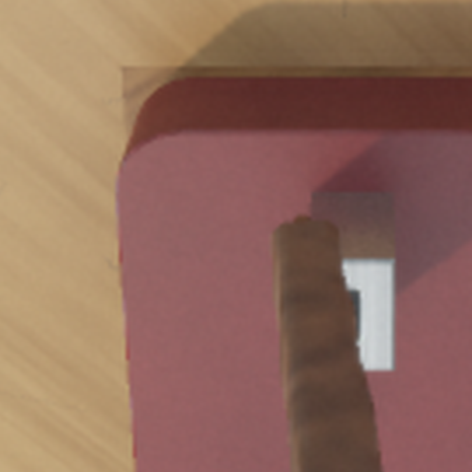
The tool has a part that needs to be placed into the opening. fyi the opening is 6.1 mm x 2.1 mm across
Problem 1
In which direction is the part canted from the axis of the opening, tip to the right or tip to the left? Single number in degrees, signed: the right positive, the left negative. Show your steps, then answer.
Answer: Tip at (301, 237)
30 mm back along its center line: (324, 393)
If it were straight, that would be at (287, 414)
The difference has a component of 36.4 px to the right
At about 12.86 px/mm, that's 36.4 / 12.86 = 2.8 mm
Its back end leans asin(2.8 / 30) = 5° that way, so its tip points to the left
So: -5
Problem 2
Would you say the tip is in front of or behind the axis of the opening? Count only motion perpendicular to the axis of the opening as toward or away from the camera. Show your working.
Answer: Tip at (301, 237), opening at (351, 317)
Gap along the axis ≈ 0.3 mm
Pushed straight in, it lands at (302, 236)
Its miss has a component of 79.2 px toward the viewer
Scale that way ≈ 9.11 px/mm
Offset = 79.2 / 9.11 = 8.7 mm
So: in front
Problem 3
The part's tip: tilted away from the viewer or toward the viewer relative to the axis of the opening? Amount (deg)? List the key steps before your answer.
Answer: If it were straight, the part would be seen about 27° from end-on
It's seen about 24° from end-on
Its back end leans 27 - 24 = 3° toward the viewer, so its tip points away from the viewer
So: away, 3 degrees
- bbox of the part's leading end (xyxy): [294, 215, 309, 260]
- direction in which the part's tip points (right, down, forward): [-0.10, -0.35, 0.93]
